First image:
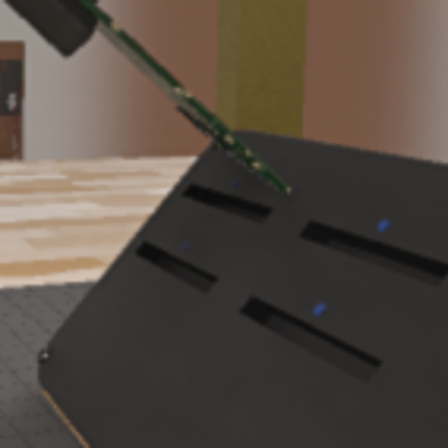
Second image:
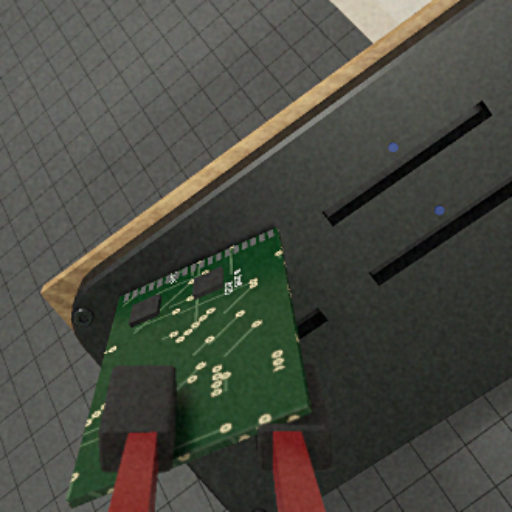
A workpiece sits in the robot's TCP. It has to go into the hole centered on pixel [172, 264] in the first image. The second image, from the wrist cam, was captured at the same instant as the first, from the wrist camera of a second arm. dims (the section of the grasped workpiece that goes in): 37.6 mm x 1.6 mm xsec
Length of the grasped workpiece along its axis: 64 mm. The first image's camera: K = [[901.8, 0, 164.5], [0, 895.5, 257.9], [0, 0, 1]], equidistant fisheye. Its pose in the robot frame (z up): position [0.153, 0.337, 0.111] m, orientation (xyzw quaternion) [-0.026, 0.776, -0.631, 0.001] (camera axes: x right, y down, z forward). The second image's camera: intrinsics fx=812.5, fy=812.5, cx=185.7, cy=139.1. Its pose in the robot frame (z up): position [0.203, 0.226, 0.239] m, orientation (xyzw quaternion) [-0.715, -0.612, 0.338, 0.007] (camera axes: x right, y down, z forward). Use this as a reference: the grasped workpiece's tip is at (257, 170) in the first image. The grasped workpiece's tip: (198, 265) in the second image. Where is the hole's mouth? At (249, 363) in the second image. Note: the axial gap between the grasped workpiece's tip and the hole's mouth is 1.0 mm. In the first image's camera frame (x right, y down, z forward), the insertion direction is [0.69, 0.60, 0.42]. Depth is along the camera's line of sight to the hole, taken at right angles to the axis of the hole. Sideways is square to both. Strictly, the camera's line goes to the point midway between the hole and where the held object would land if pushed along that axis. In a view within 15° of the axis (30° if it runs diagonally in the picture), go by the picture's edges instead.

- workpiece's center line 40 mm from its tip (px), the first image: (118, 39)
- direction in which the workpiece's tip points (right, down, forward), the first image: [0.70, 0.60, 0.38]
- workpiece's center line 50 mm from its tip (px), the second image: (189, 400)
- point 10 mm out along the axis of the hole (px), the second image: (252, 387)
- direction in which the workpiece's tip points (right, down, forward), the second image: [0.04, -0.27, 0.96]
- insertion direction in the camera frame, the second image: [0.01, -0.25, 0.97]
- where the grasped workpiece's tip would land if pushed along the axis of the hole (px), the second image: (198, 263)
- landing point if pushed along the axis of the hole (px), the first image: (260, 173)

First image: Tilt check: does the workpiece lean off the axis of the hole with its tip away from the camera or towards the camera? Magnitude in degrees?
towards, 2°

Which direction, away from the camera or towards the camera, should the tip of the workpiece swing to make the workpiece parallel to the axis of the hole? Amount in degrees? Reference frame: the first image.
away, 2°

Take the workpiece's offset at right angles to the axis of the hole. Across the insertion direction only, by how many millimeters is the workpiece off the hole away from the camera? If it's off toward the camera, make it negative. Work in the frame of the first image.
-0.9 mm

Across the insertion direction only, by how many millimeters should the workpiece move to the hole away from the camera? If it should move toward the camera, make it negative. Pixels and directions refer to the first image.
+0.9 mm

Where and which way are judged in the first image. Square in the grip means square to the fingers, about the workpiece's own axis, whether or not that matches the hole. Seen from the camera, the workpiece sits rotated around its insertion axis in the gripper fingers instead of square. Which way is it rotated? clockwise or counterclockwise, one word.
counterclockwise

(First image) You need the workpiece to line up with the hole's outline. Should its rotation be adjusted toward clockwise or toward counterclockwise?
It should be adjusted toward counterclockwise.

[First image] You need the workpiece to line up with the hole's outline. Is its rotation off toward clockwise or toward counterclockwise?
It's off toward clockwise.

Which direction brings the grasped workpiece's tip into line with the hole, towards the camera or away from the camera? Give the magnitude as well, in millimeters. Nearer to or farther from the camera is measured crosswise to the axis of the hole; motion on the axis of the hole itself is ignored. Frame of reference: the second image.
away, 24.8 mm

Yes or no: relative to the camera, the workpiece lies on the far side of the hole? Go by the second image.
No
